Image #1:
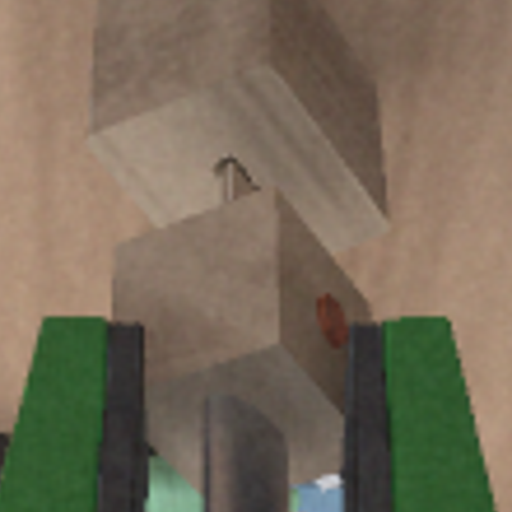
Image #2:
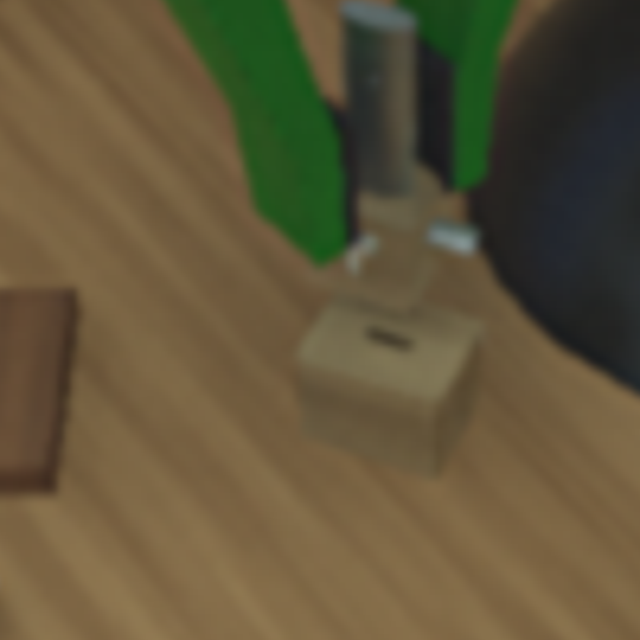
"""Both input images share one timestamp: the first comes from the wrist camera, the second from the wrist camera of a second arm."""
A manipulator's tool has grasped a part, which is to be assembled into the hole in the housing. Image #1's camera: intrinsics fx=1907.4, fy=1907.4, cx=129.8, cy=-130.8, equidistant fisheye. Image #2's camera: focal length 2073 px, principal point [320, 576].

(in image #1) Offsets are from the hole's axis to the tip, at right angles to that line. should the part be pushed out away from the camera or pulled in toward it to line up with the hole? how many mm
pushed out away from the camera, 2.7 mm
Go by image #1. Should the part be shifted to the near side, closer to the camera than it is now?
No
